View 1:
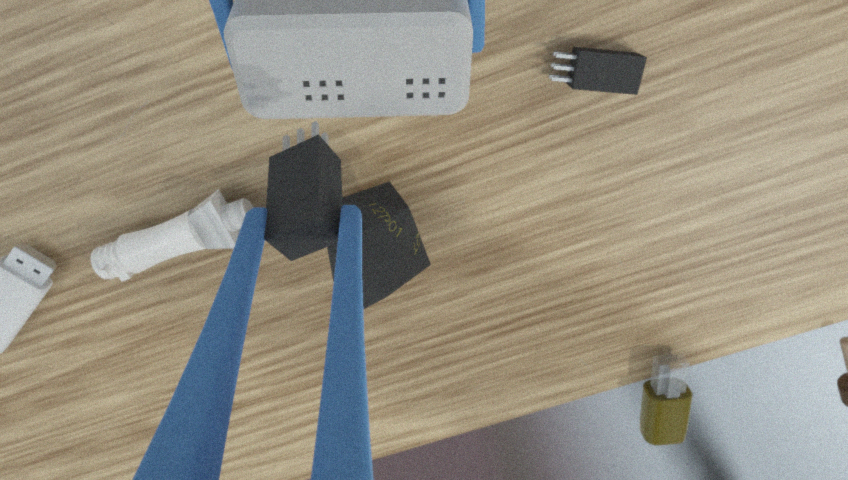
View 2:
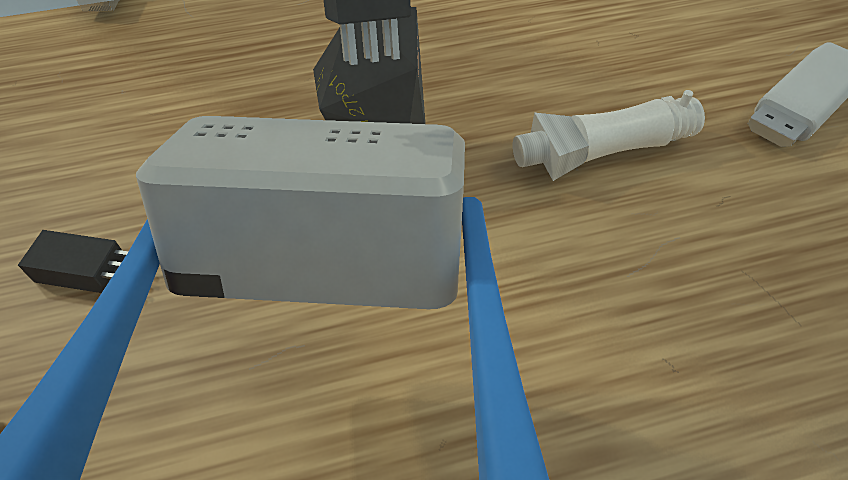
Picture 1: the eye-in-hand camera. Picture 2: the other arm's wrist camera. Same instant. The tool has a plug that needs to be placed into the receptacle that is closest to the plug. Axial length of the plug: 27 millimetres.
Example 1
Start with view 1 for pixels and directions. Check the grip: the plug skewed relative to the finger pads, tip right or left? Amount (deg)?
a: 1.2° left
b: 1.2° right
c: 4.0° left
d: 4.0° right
c
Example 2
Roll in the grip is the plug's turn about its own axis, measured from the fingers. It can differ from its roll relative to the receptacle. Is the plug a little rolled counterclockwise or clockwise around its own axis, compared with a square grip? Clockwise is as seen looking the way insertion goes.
counterclockwise
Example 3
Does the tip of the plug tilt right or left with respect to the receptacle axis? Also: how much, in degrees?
left, 5.1°
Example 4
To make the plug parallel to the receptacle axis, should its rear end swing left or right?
left
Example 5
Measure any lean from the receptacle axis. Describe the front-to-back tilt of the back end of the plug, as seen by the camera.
Leaning away from the camera
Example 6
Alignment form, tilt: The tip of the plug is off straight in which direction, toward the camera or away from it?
The tip is off straight by 3.7° toward the camera.
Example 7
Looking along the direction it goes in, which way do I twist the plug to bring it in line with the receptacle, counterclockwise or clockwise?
Twist it 26.1° clockwise.
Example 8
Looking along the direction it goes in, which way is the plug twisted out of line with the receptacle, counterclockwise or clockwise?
It's twisted 26.1° counterclockwise out of line.
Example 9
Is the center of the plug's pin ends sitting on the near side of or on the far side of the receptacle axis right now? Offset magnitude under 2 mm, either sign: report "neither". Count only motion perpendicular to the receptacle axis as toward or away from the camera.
far side
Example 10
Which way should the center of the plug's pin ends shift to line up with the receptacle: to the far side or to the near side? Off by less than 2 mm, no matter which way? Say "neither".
near side
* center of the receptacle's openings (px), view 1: (323, 91)
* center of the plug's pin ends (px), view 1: (305, 135)
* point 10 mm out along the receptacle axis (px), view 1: (319, 118)
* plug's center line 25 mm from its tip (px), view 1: (304, 230)
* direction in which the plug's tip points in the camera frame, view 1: [-0.11, -0.79, 0.60]
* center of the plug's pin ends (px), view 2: (371, 59)
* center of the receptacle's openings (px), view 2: (353, 135)
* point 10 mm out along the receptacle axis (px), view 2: (350, 77)
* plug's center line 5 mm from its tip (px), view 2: (368, 26)
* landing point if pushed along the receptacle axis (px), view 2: (373, 130)
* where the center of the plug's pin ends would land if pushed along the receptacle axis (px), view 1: (310, 101)
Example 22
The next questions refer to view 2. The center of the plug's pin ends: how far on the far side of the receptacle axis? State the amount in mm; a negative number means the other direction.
+2.0
